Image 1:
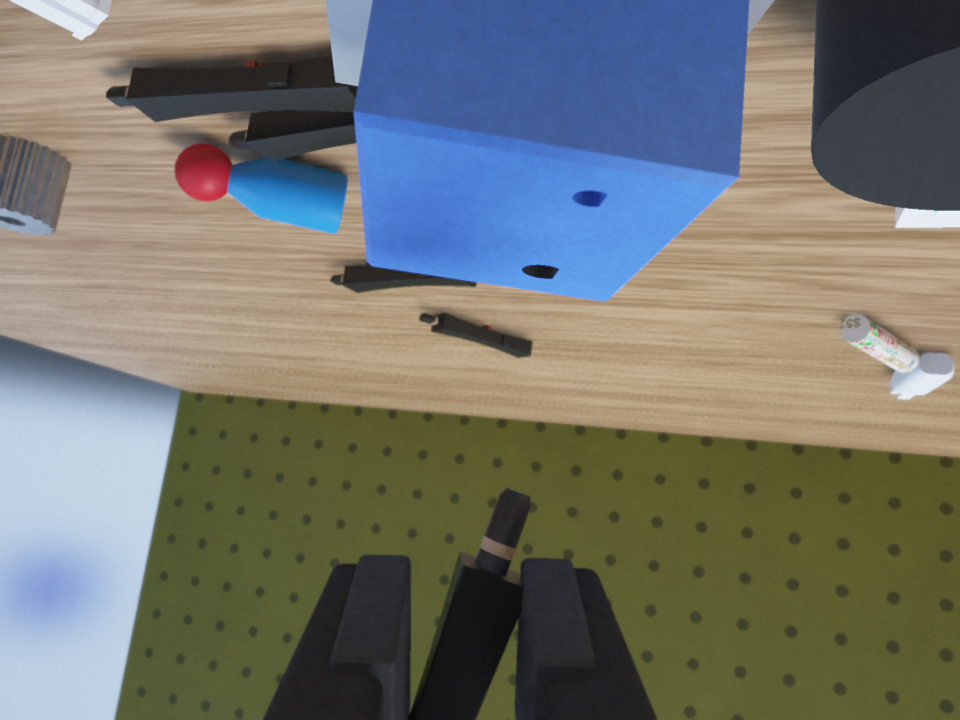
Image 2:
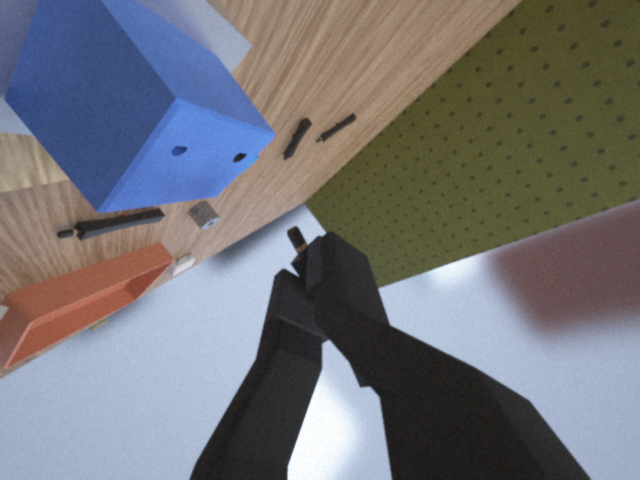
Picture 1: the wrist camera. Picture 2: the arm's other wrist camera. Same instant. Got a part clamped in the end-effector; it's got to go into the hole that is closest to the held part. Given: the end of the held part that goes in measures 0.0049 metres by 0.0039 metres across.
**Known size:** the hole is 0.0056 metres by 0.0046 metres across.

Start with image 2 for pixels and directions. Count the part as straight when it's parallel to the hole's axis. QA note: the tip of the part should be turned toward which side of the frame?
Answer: Left

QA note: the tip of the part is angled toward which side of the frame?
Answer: Right

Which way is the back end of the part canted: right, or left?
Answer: It's canted left.

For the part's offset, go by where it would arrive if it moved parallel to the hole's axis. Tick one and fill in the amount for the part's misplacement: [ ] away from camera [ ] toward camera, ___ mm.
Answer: Toward camera, 1.6 mm

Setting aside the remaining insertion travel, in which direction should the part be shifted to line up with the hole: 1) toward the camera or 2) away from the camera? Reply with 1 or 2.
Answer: 2

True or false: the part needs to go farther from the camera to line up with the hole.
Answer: True

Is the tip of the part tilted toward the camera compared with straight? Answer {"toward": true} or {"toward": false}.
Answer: {"toward": true}

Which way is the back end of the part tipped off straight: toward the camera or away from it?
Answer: The back end is tipped away from the camera.

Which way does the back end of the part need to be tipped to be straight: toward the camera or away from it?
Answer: The back end needs to be tipped toward the camera.

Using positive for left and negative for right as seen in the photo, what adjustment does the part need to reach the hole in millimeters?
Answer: -0.8 mm

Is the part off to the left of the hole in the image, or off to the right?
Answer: It's off to the left.

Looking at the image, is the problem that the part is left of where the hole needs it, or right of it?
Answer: It's left of it.
